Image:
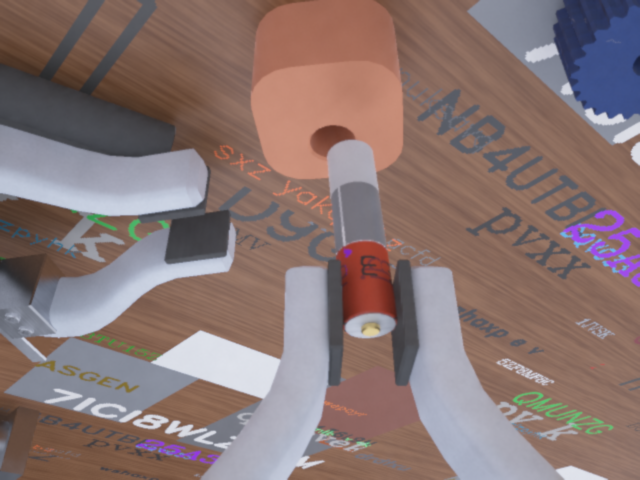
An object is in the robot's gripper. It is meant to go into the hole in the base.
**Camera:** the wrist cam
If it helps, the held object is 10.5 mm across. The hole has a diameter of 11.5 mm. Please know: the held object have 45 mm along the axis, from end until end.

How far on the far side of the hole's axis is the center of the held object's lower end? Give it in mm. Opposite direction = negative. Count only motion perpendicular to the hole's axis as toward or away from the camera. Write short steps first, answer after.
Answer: Leading end at [349, 155], hole at [332, 143]
Gap along the axis ≈ 11.4 mm
Pushed straight in, it lands at [348, 120]
Its miss has a component of 22.8 px to the near side
Scale that way ≈ 2.97 px/mm
Offset = 22.8 / 2.97 = 7.7 mm
Answer: -7.7
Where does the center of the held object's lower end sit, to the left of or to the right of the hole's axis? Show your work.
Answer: Leading end at [349, 155], hole at [332, 143]
Gap along the axis ≈ 11.4 mm
Pushed straight in, it lands at [348, 120]
Its miss has a component of 16.2 px right
Scale that way ≈ 4.11 px/mm
Offset = 16.2 / 4.11 = 3.9 mm
Answer: right
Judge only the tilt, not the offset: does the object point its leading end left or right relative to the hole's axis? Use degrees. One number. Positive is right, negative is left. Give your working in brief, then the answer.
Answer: Leading end at [349, 155]
30 mm back along its center line: [362, 264]
If it were straight, that would be at [355, 264]
The difference has a component of 7.6 px right
At about 5.0 px/mm, that's 7.6 / 5.0 = 1.5 mm
Its tail end leans asin(1.5 / 30) = 3° that way, so its leading end points left
Answer: -3
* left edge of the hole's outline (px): [310, 144]
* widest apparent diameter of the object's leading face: 44 px
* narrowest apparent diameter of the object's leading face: 30 px
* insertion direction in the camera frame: [0.00, -0.81, 0.59]
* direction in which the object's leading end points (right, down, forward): [-0.05, -0.81, 0.59]
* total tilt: 3°
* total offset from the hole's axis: 8.6 mm
